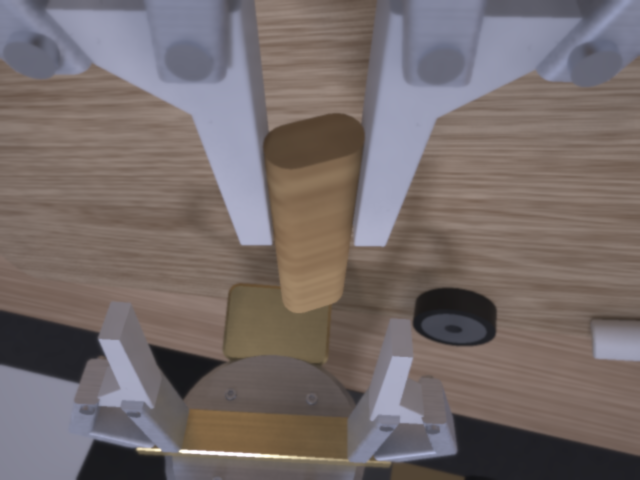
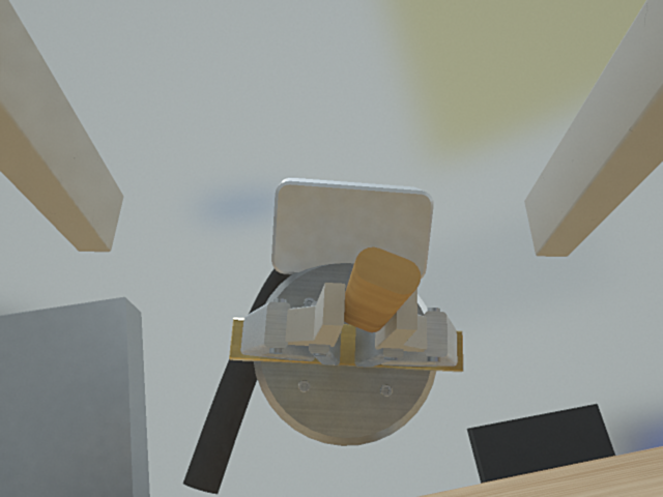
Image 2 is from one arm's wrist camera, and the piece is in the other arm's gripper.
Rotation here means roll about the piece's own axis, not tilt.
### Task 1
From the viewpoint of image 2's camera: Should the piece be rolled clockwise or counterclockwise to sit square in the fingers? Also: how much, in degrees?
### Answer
19° counterclockwise

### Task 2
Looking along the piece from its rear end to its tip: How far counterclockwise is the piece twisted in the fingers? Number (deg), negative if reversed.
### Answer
19

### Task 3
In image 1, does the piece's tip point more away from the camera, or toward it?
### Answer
away
